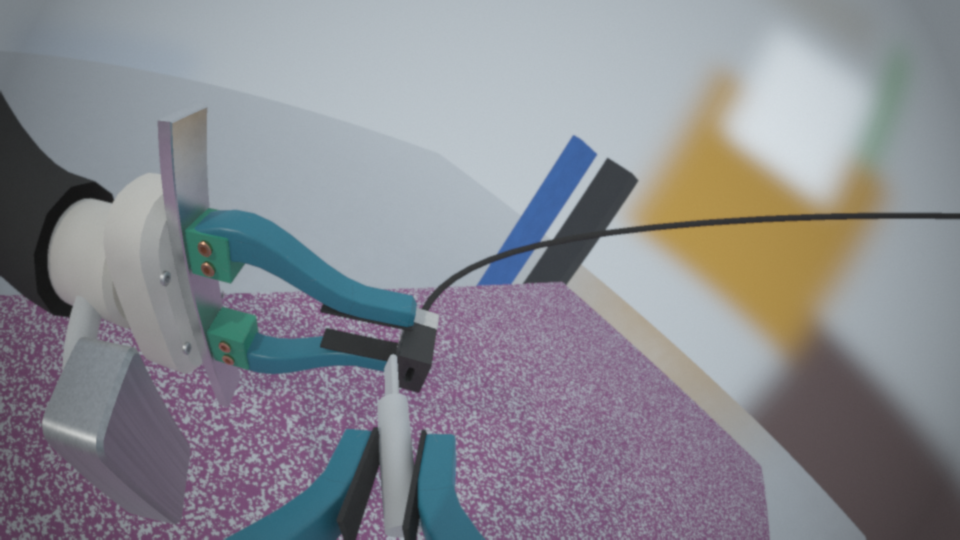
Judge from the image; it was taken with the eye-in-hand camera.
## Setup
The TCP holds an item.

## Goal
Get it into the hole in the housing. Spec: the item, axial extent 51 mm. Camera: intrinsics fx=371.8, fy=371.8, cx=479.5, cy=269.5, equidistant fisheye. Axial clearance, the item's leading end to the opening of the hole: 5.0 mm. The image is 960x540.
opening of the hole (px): (409, 375)
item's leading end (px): (390, 362)
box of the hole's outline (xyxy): [403, 368, 414, 382]
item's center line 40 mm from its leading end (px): (398, 487)
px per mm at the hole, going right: 3.1
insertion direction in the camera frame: [0.01, -0.56, 0.83]
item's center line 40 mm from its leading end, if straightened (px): (362, 487)
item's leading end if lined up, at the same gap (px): (407, 387)
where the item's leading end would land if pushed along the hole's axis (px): (393, 350)
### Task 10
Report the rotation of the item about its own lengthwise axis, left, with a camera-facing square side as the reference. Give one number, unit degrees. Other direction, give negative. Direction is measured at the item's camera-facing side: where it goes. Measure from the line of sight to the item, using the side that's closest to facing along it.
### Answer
-20
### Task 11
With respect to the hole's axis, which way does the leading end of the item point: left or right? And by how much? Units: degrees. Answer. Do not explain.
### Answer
left, 12 deg
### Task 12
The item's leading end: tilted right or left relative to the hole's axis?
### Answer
left
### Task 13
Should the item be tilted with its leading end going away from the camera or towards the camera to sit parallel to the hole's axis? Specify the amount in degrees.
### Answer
towards, 4 deg
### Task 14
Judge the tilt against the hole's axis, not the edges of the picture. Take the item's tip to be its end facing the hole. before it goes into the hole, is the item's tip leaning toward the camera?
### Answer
no
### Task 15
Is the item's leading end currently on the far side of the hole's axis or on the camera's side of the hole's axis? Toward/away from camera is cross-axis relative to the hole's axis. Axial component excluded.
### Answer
camera's side
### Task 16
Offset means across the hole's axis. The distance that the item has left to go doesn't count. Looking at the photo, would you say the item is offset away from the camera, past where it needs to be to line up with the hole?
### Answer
No
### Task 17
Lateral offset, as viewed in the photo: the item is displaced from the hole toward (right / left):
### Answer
Left
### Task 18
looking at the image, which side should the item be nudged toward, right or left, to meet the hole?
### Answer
right
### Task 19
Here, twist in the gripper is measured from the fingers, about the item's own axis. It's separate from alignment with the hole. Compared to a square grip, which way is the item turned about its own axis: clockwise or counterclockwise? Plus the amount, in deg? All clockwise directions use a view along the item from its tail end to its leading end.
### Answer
clockwise, 27 deg
